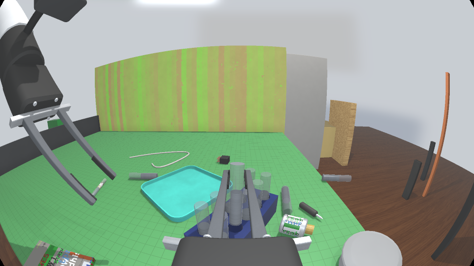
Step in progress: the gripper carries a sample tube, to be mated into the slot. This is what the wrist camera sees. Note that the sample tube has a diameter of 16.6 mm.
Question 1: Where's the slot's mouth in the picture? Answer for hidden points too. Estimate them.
[235, 227]
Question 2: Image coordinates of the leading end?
[235, 222]
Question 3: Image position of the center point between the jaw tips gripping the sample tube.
[236, 171]
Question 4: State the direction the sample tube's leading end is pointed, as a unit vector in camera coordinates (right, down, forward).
[-0.04, 1.00, 0.04]
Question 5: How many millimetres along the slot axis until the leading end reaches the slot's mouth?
10.7 mm
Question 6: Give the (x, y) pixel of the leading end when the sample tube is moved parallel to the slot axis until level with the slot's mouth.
[235, 228]
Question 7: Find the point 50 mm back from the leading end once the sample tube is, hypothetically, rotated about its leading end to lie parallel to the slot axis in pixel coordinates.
[234, 191]
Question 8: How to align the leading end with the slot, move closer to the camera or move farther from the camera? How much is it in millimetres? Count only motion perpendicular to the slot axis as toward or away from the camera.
Farther, 1.8 mm
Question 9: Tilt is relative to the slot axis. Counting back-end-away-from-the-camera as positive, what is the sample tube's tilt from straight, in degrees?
11.8 degrees
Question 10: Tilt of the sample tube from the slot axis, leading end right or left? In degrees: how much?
Left, 2.2 degrees
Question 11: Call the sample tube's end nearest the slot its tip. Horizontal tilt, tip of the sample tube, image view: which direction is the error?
Left
